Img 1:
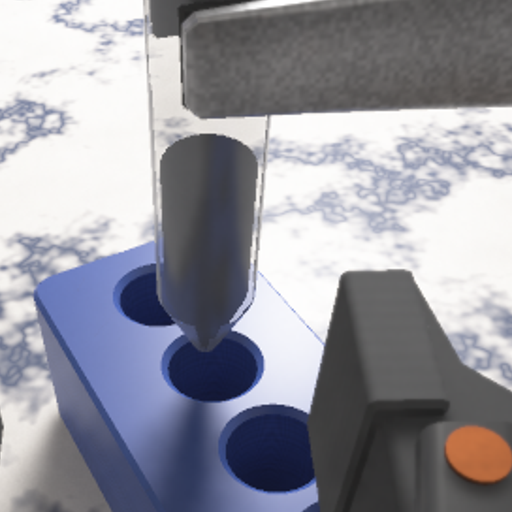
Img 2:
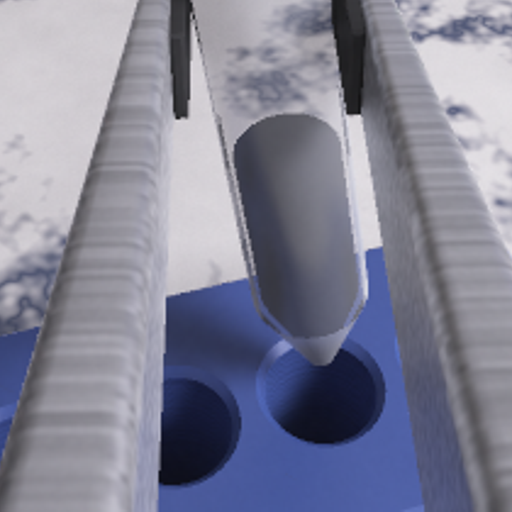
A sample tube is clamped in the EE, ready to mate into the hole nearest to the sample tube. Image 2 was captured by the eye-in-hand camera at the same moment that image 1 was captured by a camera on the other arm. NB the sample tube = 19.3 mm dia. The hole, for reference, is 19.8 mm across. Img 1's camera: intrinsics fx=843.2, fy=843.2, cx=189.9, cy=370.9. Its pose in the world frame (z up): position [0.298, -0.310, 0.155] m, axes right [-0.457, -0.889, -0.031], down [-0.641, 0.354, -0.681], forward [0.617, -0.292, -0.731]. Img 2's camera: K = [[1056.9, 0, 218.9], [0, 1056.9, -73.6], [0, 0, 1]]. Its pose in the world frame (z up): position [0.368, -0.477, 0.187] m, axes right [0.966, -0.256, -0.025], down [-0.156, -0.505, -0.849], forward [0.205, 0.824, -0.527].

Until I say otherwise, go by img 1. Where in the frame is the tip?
[205, 343]
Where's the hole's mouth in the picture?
[212, 363]
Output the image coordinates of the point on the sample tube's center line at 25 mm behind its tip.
[206, 262]
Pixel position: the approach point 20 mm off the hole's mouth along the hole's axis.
[211, 295]
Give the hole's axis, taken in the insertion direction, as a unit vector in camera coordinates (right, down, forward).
[0.03, 0.68, 0.73]
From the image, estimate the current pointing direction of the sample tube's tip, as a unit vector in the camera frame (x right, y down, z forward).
[0.00, 0.58, 0.81]
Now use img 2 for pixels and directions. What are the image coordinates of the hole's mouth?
[320, 386]
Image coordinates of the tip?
[320, 353]
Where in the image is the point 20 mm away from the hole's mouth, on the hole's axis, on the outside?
[323, 311]
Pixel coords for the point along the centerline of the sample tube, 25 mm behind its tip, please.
[304, 256]
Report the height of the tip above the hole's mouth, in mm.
6.8 mm
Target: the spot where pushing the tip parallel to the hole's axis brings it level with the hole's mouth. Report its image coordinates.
[319, 378]
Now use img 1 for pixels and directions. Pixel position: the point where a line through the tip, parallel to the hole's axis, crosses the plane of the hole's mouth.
[205, 364]
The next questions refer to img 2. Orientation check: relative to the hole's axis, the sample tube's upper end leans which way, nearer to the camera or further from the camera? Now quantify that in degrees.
nearer, 1°
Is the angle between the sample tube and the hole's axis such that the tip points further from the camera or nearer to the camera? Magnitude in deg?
further, 1°
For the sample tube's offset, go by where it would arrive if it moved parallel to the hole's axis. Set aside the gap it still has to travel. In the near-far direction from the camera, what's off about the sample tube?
It's too far from the camera.
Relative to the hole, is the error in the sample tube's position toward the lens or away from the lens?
Away from the lens
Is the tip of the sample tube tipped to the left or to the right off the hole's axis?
right
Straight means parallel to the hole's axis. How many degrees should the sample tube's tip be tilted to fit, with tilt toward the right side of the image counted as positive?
-7°
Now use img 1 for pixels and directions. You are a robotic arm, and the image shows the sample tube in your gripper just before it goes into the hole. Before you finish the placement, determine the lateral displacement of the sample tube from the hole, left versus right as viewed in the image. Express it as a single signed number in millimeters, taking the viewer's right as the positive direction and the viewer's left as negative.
-1.5 mm
